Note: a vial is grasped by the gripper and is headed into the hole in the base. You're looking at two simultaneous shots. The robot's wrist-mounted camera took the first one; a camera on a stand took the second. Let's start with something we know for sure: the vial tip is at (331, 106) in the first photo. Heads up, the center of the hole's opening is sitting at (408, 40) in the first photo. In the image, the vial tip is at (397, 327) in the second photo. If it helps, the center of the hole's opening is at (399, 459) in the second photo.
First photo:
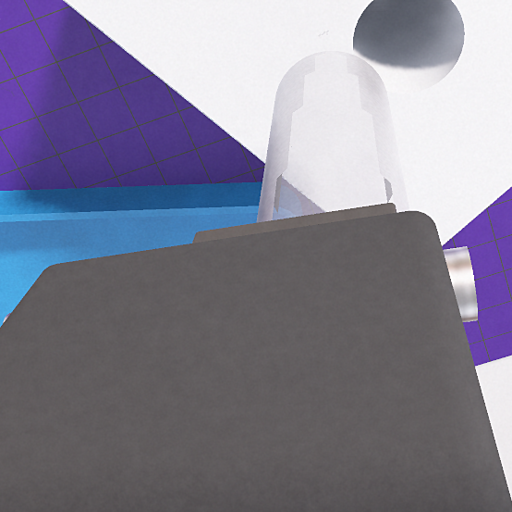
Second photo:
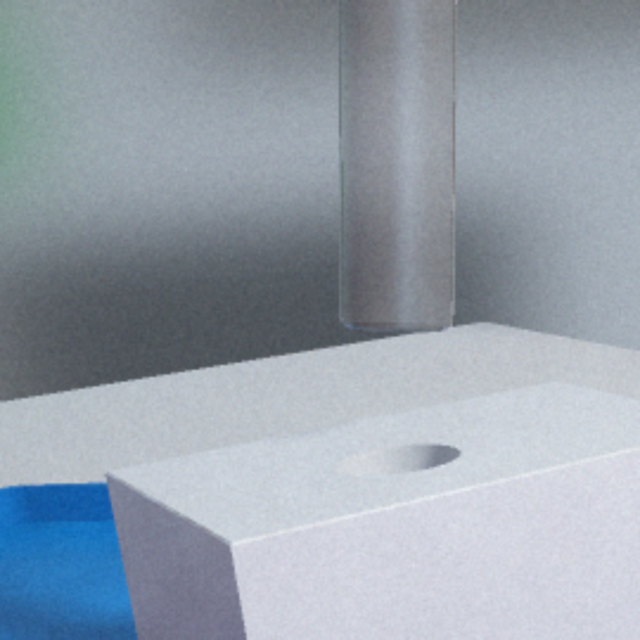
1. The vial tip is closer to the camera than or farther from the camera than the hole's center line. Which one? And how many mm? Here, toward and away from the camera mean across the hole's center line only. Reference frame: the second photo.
Farther, 19.9 mm

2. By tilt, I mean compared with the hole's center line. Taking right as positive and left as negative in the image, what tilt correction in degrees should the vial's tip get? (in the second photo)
8°

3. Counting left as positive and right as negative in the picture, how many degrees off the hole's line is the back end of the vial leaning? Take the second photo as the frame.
-8°

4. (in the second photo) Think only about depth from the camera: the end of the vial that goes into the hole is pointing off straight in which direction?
Toward the camera

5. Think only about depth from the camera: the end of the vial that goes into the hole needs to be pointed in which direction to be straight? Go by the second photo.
Away from the camera

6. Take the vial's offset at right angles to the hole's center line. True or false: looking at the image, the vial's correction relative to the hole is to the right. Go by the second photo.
False

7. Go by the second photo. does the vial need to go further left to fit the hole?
yes
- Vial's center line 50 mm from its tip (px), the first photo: (333, 201)
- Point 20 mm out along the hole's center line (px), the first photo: (423, 74)
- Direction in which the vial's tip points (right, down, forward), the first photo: [0.03, -0.47, 0.88]
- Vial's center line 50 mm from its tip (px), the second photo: (397, 83)
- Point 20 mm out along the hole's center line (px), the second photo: (385, 363)
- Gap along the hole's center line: 24.2 mm
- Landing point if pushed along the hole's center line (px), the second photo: (412, 437)
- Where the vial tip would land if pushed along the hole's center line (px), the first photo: (322, 62)
